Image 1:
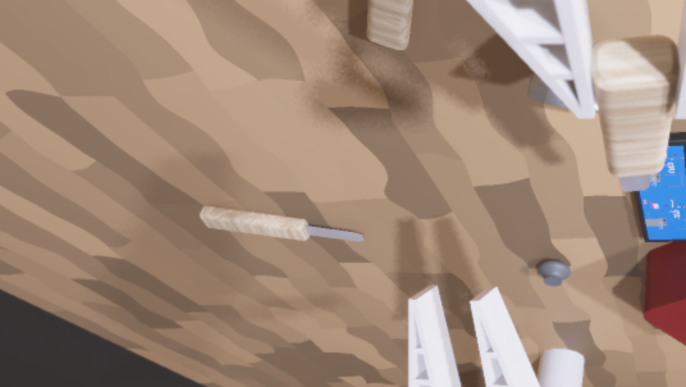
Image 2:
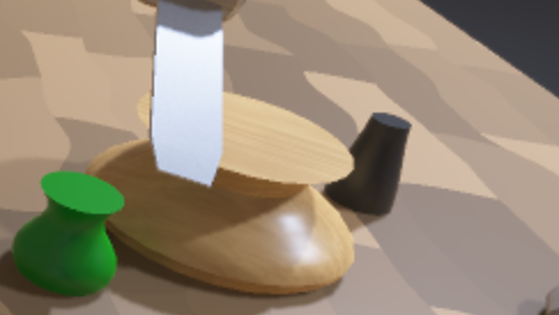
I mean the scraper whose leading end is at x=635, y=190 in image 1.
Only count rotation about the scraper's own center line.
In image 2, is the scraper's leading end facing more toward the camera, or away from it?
toward
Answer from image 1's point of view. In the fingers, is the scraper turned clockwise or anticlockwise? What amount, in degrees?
anticlockwise, 6 deg
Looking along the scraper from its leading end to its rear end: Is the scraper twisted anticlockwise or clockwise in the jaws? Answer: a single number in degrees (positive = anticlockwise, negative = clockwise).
-6
